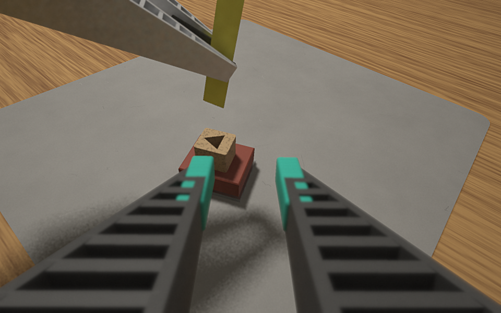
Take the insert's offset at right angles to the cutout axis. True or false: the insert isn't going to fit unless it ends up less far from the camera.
False

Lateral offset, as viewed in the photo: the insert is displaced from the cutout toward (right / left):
Right

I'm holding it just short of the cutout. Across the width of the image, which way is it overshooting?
To the right.

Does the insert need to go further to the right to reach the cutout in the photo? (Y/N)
N

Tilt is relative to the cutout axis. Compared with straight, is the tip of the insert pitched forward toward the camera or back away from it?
The tip is pitched forward toward the camera.

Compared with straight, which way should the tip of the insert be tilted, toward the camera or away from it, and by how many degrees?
Away from the camera, 8°

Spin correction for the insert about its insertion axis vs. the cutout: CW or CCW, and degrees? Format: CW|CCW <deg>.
CW 25

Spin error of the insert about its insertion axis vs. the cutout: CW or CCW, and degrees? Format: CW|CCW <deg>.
CCW 25

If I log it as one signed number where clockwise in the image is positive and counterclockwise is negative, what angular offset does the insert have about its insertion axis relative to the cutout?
-25°

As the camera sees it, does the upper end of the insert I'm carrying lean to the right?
Yes
